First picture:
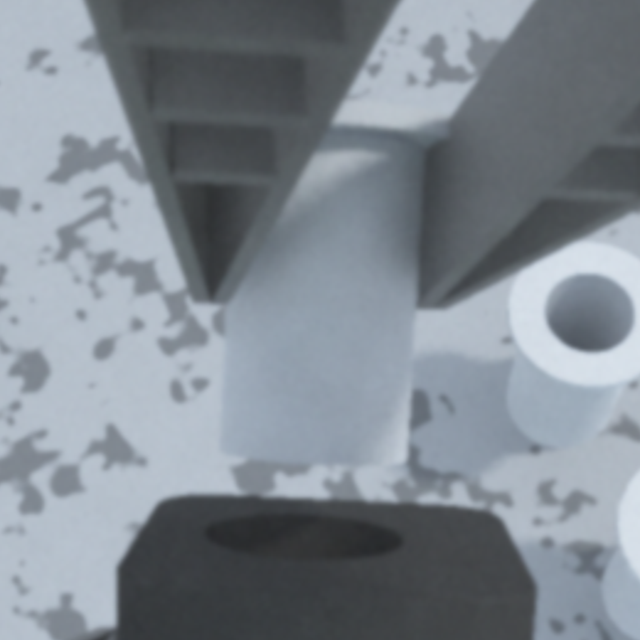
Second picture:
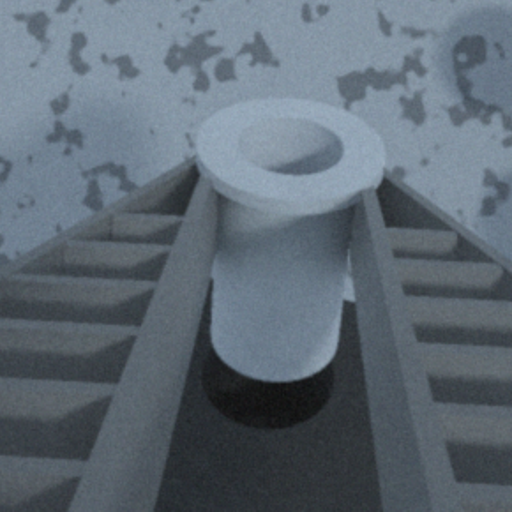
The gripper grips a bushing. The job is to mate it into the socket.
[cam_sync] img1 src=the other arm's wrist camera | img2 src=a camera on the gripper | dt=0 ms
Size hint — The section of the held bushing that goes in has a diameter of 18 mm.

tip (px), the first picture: [312, 454]
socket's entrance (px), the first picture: [303, 535]
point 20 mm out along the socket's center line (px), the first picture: [312, 328]
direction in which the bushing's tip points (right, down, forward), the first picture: [-0.05, 0.99, 0.11]
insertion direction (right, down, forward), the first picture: [-0.04, 0.98, 0.18]
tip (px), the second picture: [274, 333]
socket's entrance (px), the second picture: [268, 374]
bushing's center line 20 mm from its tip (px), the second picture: [284, 219]
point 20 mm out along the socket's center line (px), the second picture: [273, 271]
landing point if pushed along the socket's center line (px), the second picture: [272, 372]
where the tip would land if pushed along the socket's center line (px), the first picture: [309, 534]
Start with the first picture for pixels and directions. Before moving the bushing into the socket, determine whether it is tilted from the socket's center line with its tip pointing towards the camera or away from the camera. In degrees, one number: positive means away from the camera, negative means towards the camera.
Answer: -4
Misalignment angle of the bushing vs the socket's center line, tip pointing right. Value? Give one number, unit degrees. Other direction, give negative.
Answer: -1
